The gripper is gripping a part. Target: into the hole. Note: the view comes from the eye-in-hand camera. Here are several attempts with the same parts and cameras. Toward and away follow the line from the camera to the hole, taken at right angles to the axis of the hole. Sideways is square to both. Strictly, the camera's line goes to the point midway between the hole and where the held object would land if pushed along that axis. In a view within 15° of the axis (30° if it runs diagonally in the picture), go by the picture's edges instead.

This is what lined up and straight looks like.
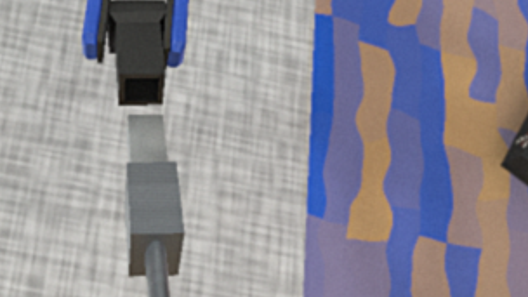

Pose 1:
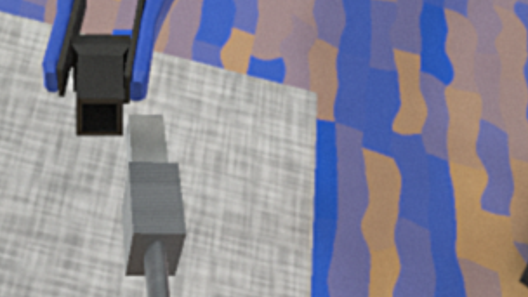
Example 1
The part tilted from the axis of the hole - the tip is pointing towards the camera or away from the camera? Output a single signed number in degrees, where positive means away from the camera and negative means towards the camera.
-11

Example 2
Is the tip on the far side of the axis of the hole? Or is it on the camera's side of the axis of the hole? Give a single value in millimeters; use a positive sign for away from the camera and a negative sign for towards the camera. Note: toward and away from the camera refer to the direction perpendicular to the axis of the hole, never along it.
1.4

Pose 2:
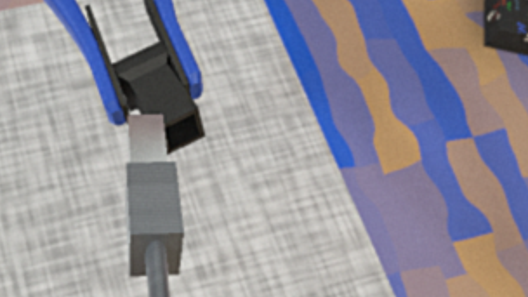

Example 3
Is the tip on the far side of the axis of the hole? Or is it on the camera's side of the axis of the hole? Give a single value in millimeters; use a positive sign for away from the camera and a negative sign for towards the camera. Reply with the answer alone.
-10.8

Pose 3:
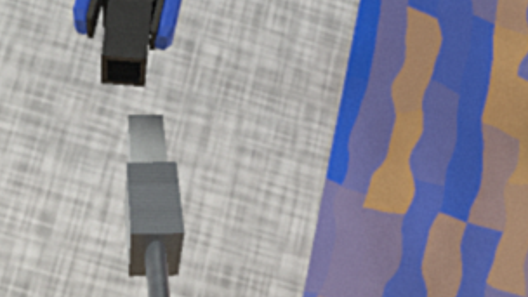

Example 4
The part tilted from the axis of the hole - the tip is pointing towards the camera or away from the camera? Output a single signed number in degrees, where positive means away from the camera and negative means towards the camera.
7

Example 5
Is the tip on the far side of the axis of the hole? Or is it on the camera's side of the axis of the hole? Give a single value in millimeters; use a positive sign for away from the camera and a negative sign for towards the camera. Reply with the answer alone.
-0.4

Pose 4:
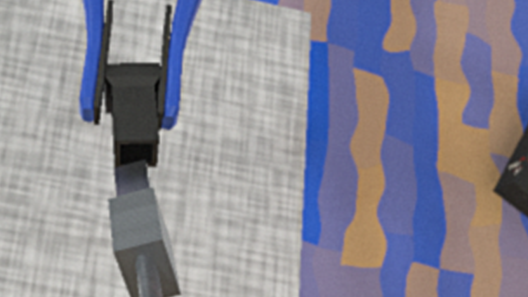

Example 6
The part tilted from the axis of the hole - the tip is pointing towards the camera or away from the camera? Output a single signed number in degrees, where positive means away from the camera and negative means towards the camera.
17

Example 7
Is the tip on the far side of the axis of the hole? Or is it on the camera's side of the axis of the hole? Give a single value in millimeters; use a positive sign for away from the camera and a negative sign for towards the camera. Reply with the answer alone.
0.9

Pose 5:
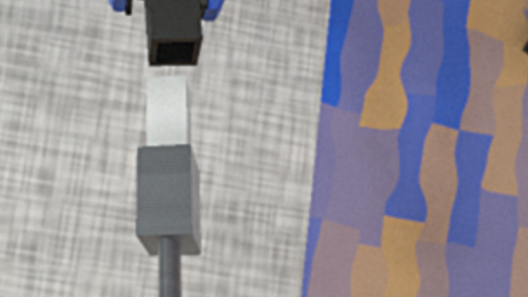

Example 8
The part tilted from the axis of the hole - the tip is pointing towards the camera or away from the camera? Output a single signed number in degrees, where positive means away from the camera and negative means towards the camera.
-5

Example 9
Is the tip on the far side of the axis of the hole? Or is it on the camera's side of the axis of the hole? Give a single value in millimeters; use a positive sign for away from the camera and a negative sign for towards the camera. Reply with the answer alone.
-2.9

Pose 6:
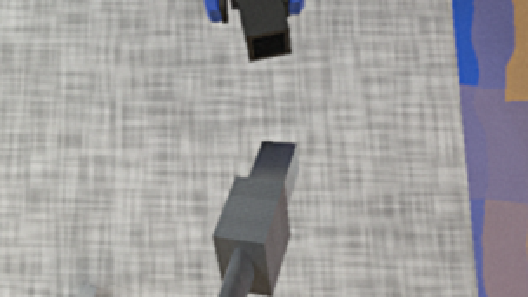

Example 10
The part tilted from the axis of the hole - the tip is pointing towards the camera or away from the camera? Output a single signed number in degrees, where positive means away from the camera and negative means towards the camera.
22

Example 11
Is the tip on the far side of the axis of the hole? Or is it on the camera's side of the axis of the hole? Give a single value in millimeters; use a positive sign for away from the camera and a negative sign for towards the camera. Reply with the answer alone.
-1.4
